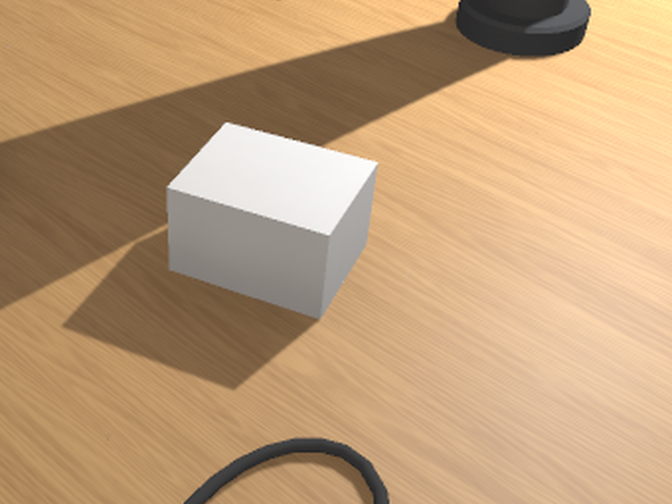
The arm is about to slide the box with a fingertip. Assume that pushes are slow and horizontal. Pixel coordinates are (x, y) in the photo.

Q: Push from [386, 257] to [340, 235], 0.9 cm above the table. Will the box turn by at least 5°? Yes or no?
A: Yes
